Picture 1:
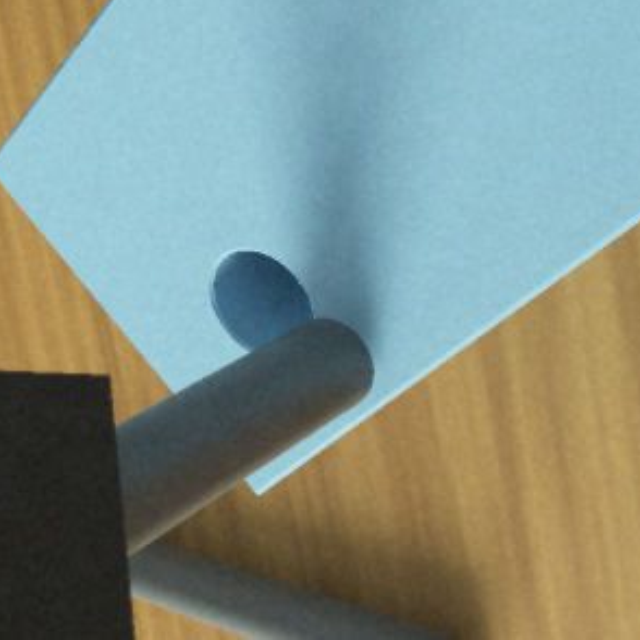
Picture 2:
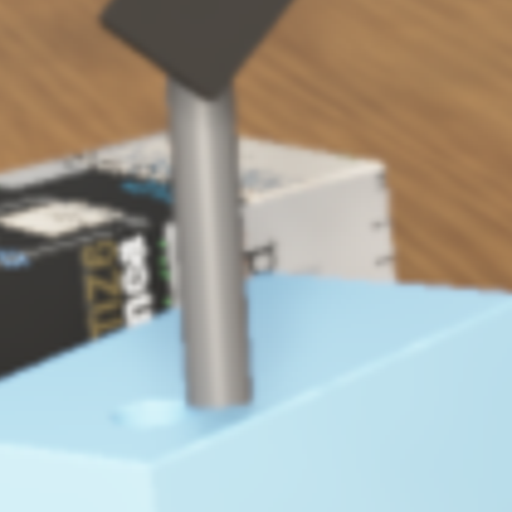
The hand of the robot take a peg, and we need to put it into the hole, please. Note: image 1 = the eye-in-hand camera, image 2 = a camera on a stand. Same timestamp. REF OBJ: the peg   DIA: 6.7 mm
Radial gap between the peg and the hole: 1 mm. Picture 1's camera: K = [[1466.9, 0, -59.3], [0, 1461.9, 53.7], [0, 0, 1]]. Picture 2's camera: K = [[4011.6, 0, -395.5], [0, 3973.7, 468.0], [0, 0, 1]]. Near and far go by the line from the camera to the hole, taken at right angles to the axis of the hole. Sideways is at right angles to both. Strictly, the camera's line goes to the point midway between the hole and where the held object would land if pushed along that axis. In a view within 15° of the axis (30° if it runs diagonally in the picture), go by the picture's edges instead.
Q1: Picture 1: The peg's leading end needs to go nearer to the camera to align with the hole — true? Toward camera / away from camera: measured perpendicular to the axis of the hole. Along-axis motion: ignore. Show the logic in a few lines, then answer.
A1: Picture 1: tip at (330, 363), hole at (260, 304)
Picture 2: tip at (219, 404), hole at (155, 413)
Let g be the gap along the axis, d the offset away from picture 1's camera, and s the offset downward in picture 1
s ≈ 6.3 mm
In picture 1 it looks -1.3 mm out along the axis: 0.7 g + 0.71 d - 0.03 s = -1.3
In picture 2 it looks 0.2 mm out along the axis: 0.96 g - 0.21 d - 0.18 s = 0.2
Solving: g = 0.9 mm, d = -2.4 mm
Final answer: no
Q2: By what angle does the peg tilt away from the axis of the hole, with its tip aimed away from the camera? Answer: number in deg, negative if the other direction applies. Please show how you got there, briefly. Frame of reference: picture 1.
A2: If it were straight, the peg would be seen about 44° from end-on
It's seen about 34° from end-on
Its back end leans 44 - 34 = 10° nearer to the camera, so its tip points further from the camera
Final answer: +10
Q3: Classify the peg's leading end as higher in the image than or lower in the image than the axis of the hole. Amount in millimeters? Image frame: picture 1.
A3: 6.3 mm lower
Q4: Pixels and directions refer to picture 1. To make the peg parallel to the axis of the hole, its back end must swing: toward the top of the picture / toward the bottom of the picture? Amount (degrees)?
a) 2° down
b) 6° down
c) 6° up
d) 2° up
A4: b
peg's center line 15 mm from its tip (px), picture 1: (219, 430)
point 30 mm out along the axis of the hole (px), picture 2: (125, 123)
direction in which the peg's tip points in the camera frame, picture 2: [0.07, 0.99, 0.08]
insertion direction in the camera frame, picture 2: [0.14, 0.95, 0.27]
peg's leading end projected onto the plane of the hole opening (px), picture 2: (220, 412)
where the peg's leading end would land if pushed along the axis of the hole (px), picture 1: (336, 358)
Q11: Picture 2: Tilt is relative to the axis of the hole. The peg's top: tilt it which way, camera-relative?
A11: Toward the camera.
